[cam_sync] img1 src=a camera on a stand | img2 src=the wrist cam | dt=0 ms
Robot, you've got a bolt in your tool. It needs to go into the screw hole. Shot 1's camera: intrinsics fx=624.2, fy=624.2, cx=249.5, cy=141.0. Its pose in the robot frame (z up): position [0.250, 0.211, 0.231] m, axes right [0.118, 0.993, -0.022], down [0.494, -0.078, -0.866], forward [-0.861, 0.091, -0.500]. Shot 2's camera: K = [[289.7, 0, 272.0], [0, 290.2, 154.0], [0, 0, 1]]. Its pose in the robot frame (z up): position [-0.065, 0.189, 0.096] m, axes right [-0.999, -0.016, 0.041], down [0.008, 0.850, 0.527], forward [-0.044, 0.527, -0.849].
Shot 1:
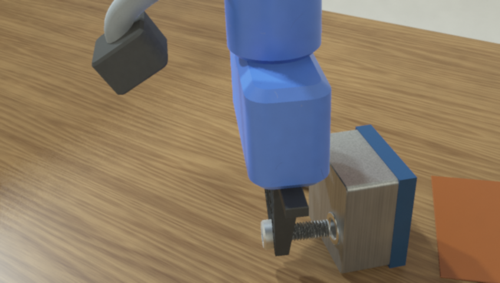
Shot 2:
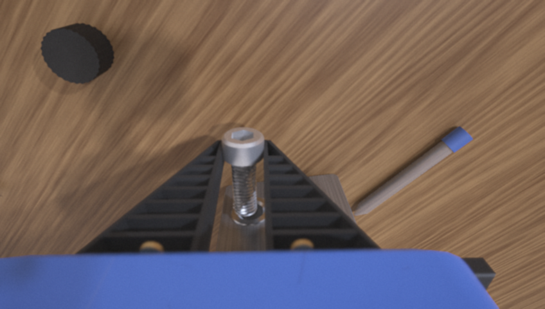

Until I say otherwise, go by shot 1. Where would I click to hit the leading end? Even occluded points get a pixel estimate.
(328, 228)
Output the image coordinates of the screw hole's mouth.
(332, 228)
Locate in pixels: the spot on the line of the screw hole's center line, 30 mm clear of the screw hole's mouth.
(287, 236)
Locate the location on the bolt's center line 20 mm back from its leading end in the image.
(297, 231)
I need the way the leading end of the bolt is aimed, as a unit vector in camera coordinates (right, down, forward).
[0.99, -0.09, 0.07]
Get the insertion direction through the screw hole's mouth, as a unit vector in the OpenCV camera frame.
[0.97, -0.14, 0.19]
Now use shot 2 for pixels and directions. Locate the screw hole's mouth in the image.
(251, 209)
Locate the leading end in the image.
(245, 209)
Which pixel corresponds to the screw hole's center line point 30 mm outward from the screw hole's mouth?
(242, 162)
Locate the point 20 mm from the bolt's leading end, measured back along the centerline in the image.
(244, 177)
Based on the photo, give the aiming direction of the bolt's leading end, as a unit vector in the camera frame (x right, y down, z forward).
[-0.02, 0.86, 0.51]
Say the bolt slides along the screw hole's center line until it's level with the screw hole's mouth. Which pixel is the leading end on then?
(246, 214)
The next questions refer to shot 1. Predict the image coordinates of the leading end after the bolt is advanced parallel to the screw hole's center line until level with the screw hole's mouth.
(333, 227)
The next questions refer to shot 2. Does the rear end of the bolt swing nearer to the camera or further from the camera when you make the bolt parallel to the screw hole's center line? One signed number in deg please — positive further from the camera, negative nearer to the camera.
0
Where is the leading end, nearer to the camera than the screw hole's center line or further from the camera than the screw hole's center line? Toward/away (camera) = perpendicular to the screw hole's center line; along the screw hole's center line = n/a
Nearer
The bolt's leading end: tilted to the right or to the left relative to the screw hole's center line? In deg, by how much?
7° left
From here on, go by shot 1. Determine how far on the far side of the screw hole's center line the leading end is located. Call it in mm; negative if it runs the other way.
-4
